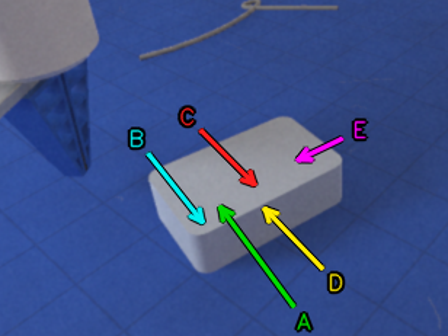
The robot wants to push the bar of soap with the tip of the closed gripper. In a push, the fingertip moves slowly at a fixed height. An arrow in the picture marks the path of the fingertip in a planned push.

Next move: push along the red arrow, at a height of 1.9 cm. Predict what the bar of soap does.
It slides along with almost no turn.
